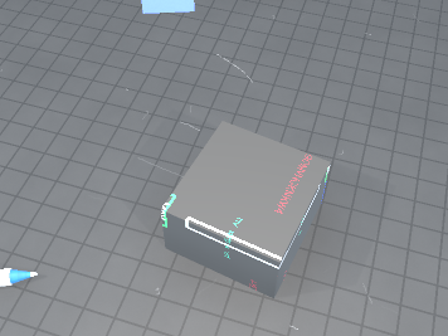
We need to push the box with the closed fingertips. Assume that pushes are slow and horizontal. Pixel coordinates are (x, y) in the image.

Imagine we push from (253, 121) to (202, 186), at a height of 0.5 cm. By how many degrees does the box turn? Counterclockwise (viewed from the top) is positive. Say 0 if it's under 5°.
38
